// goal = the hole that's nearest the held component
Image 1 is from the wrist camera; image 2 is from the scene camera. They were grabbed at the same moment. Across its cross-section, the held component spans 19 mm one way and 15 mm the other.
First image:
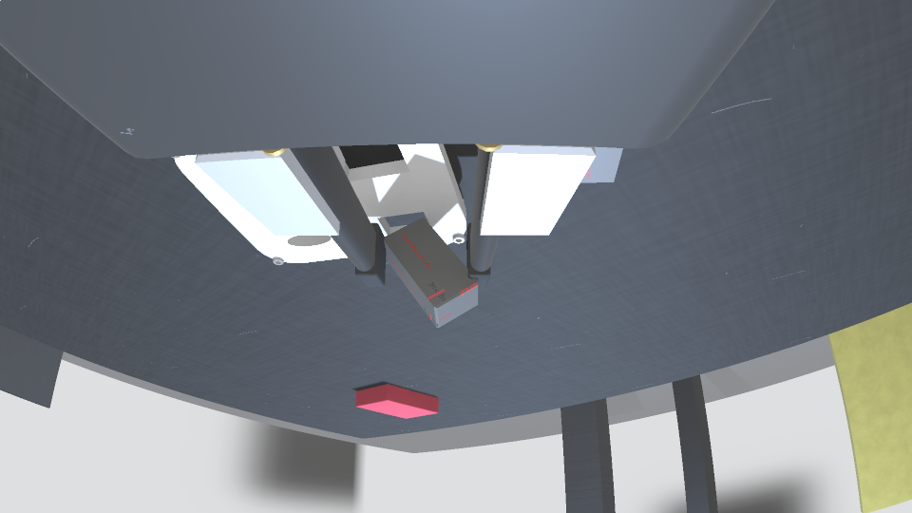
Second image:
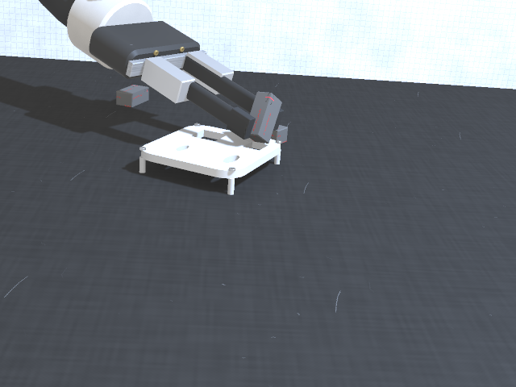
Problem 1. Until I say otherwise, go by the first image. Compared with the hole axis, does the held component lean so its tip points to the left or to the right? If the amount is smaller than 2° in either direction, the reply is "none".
Left
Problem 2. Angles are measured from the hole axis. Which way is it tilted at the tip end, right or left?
left
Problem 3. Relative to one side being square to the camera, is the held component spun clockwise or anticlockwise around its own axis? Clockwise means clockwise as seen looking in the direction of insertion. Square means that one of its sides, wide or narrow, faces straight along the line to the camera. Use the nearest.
Clockwise
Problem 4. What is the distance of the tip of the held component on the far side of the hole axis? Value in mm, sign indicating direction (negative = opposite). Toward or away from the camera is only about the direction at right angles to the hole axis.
0.0
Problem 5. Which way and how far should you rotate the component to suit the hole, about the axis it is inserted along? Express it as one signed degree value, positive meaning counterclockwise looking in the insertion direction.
+12.5°
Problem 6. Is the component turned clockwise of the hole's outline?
Yes.
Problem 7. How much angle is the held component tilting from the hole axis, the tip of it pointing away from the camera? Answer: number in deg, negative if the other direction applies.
13.4
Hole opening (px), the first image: (405, 226)
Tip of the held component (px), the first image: (404, 238)
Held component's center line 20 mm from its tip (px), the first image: (429, 270)
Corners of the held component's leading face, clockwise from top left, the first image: (383, 237), (421, 218), (424, 239), (388, 258)
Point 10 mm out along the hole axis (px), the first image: (403, 247)
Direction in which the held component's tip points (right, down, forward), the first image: [-0.55, -0.64, 0.53]
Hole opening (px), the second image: (255, 145)
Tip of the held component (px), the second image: (256, 138)
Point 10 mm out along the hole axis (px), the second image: (256, 134)
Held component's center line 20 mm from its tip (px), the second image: (263, 117)
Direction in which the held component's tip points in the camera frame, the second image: [-0.30, 0.94, -0.19]
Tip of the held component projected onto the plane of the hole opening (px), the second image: (255, 145)
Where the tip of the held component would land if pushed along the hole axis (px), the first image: (405, 226)
